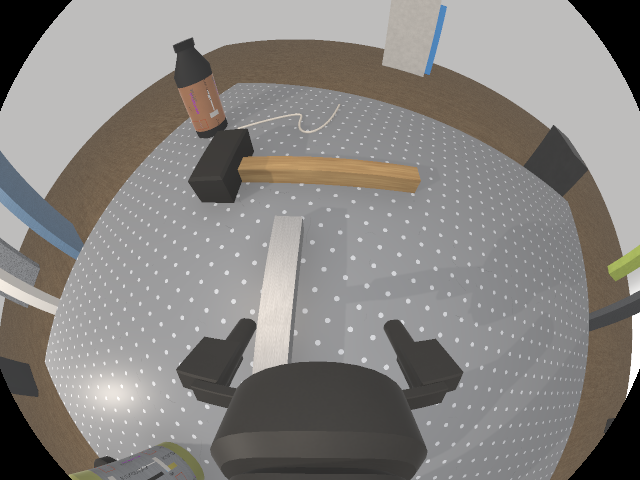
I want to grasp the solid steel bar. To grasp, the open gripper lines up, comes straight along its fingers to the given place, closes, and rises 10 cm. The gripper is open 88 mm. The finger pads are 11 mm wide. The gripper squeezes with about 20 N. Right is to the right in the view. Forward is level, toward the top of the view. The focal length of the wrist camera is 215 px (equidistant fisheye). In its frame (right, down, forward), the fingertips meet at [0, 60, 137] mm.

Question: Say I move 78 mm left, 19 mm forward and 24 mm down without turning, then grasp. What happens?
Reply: A finger hits the solid steel bar on the way in.
